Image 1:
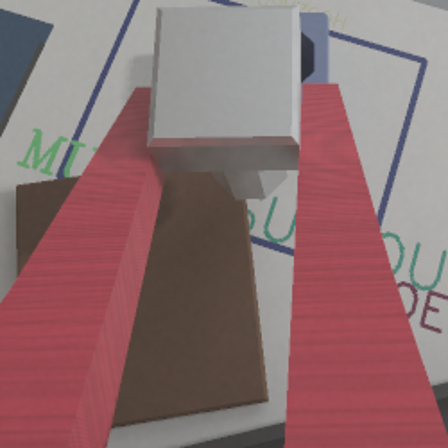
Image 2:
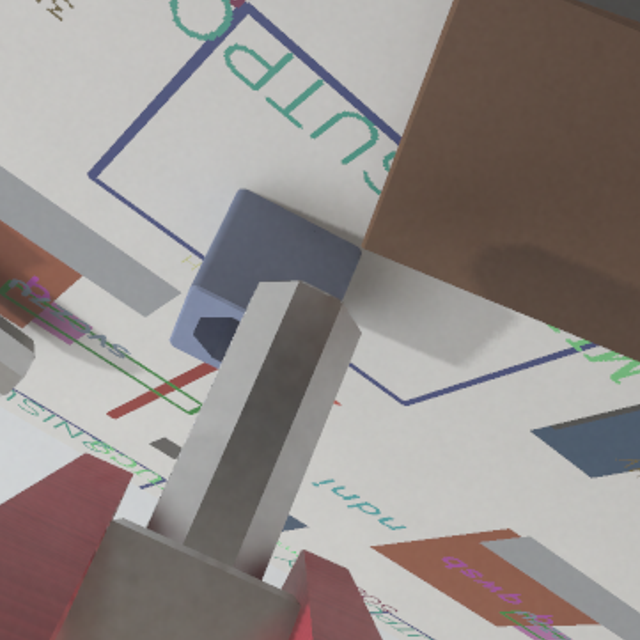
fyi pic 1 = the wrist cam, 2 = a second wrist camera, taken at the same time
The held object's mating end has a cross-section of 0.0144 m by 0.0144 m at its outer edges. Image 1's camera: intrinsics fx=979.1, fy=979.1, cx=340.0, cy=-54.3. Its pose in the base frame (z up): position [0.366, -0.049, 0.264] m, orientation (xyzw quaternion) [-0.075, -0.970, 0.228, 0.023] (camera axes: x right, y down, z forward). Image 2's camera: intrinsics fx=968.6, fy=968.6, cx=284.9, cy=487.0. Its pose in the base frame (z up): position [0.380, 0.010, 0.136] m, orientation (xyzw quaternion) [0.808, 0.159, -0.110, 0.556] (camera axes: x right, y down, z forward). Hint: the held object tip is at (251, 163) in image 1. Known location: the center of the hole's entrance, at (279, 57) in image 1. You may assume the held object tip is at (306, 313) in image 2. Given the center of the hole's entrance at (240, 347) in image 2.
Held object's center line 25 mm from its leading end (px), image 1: (241, 127)
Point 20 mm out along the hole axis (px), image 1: (274, 21)
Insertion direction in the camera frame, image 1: [-0.01, 0.45, 0.89]
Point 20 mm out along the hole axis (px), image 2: (189, 460)
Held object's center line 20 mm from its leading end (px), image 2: (249, 445)
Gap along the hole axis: 3.5 mm
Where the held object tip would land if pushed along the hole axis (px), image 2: (315, 291)
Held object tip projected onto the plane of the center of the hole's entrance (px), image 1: (252, 167)
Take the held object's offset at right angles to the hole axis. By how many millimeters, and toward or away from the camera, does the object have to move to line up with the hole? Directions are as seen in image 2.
23.1 mm away from the camera.
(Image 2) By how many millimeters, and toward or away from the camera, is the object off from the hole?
23.1 mm toward the camera.
